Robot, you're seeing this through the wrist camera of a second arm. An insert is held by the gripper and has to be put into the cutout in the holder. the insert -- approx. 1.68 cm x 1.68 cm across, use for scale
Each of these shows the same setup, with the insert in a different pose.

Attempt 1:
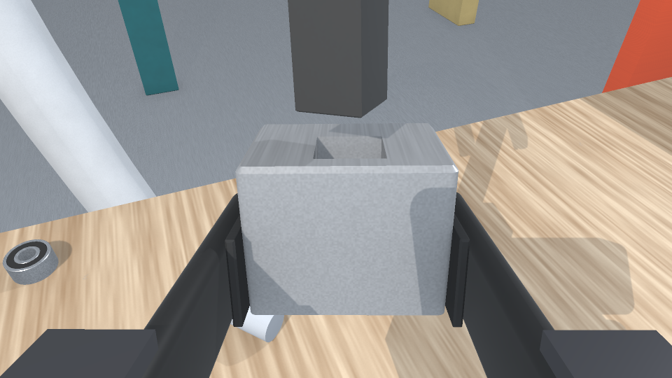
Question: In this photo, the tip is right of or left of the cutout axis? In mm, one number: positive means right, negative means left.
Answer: -2

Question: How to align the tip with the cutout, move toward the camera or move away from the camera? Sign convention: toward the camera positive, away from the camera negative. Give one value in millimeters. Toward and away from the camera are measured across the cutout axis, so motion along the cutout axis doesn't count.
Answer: 2

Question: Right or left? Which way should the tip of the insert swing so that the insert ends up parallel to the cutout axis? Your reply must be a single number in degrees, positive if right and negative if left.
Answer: -1

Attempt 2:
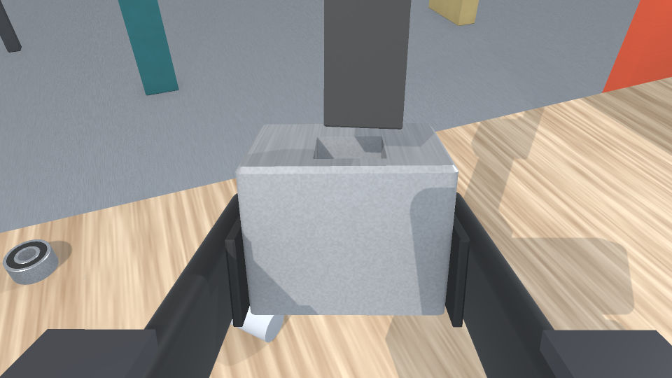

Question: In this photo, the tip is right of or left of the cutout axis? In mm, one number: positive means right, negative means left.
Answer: 3

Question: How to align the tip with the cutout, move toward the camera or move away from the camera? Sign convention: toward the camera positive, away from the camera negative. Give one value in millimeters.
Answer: -5

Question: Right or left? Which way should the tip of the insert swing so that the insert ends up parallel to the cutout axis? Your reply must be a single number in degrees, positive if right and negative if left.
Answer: 1

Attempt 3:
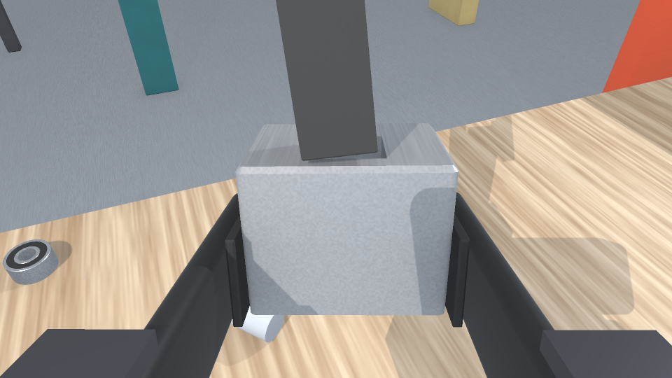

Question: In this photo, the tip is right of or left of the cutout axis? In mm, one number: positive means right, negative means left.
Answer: -2

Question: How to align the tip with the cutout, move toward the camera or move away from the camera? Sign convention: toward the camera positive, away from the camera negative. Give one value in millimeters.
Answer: -5

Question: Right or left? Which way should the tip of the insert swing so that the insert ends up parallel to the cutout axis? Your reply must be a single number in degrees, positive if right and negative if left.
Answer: -6

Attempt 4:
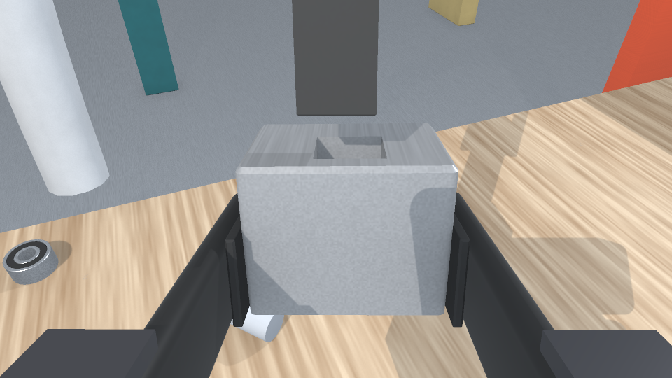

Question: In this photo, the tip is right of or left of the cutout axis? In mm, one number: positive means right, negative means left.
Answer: -3

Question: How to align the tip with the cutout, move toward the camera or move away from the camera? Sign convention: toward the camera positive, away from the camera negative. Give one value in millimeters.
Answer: -5

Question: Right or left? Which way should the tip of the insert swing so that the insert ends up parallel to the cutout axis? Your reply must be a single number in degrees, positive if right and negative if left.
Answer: 0

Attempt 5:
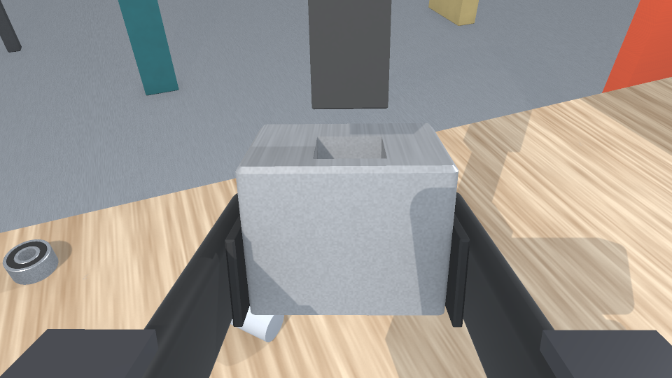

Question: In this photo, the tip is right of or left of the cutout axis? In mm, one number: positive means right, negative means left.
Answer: 0

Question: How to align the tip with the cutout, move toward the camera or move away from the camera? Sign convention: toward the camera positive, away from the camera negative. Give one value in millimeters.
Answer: 0

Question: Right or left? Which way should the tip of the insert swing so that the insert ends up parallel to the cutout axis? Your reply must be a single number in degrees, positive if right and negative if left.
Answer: 0

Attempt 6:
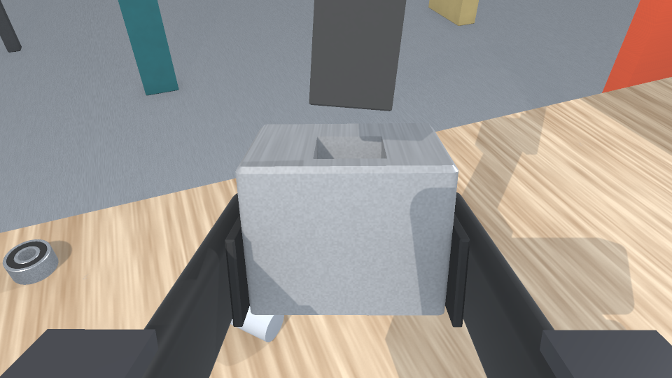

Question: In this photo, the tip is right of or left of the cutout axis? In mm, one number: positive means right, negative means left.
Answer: 0

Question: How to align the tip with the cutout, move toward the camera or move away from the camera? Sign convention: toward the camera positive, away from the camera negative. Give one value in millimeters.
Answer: -8

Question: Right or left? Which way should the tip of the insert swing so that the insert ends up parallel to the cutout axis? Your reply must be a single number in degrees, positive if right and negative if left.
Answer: 5

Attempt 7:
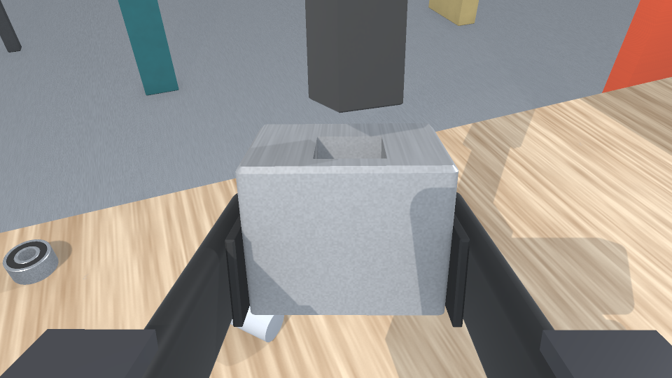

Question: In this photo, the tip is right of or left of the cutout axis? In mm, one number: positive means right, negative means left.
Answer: 1

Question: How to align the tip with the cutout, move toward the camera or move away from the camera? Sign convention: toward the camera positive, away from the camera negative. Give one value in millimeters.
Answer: 2

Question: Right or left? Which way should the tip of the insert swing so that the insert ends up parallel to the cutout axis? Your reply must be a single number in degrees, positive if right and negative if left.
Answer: 0

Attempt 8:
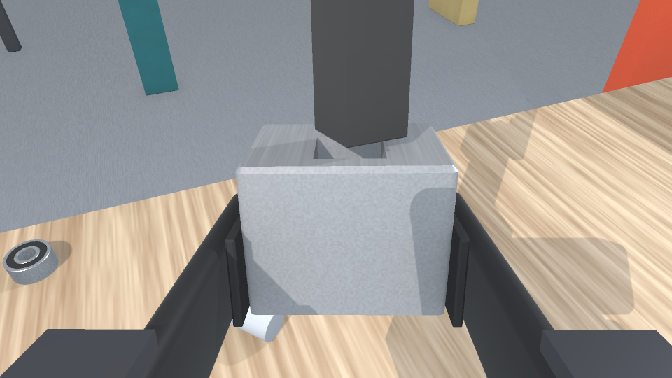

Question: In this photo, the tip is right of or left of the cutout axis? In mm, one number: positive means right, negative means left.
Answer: 3

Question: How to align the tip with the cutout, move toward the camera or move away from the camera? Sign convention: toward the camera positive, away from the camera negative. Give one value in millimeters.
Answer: 2

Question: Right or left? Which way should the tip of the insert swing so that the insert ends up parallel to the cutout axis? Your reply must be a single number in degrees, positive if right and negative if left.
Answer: 0
